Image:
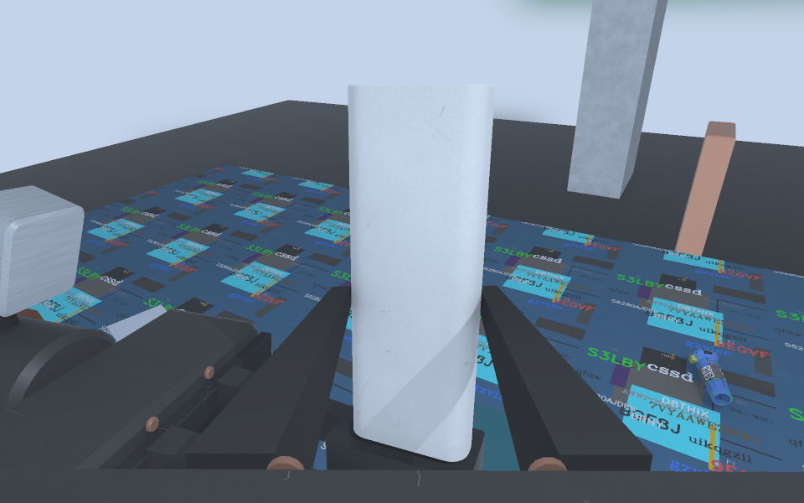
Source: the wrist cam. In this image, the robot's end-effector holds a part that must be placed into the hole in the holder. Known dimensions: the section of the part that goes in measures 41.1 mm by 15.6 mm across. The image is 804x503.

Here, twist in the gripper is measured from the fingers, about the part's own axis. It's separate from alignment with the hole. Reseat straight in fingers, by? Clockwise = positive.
-20°
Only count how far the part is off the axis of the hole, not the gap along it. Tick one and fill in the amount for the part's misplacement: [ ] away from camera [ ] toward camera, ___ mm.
Toward camera, 1.4 mm
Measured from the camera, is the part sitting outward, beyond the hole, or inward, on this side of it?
Inward
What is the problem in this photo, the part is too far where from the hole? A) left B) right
B
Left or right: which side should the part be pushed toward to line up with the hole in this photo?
left
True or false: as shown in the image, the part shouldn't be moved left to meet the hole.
False
